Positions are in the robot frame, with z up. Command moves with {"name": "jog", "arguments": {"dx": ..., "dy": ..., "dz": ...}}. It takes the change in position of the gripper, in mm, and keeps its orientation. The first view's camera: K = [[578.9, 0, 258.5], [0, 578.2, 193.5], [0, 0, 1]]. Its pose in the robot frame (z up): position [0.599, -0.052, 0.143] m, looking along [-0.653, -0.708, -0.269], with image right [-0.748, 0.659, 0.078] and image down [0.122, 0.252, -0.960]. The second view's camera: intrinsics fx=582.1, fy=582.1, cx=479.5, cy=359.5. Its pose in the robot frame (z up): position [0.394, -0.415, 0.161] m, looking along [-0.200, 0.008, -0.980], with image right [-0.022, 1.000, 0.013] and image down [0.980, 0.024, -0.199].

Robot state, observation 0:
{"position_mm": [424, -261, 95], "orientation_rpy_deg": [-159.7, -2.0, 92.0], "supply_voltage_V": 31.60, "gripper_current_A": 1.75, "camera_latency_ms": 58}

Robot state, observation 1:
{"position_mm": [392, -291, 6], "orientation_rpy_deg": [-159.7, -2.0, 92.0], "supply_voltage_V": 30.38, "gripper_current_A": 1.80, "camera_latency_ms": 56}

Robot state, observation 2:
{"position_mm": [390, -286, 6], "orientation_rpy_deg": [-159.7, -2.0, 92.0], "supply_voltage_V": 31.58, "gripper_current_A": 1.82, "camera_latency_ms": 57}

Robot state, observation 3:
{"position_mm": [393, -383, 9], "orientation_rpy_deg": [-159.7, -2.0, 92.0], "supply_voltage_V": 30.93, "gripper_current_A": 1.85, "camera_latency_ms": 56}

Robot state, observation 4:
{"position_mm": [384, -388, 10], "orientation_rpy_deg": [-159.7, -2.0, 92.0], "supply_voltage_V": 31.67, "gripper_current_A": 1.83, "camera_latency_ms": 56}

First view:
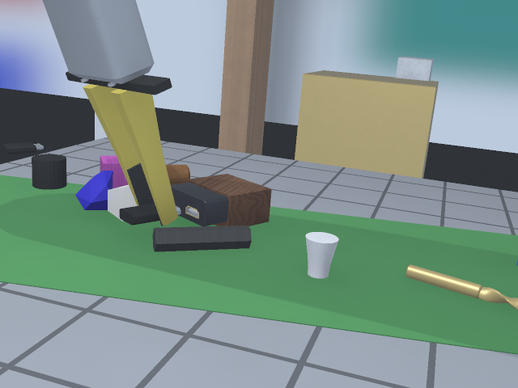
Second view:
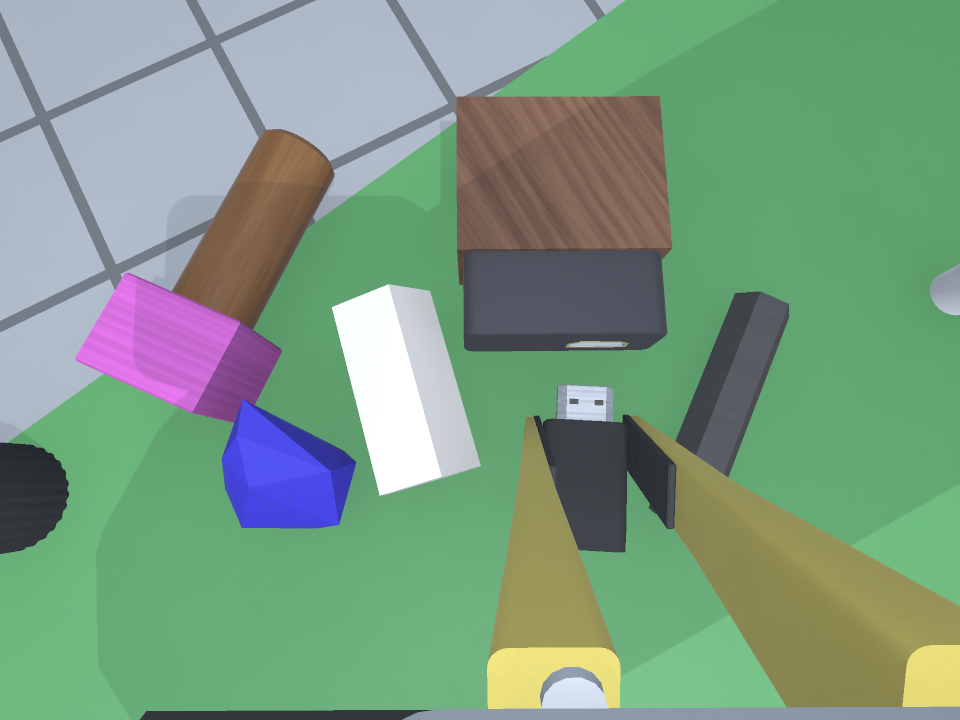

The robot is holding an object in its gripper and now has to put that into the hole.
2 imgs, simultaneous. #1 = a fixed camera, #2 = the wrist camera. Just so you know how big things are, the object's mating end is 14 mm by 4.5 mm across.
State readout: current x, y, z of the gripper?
[384, -388, 10]
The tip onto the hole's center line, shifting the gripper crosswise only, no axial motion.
{"name": "jog", "arguments": {"dx": 0, "dy": 4, "dz": -3}}
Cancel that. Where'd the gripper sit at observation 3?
[393, -383, 9]
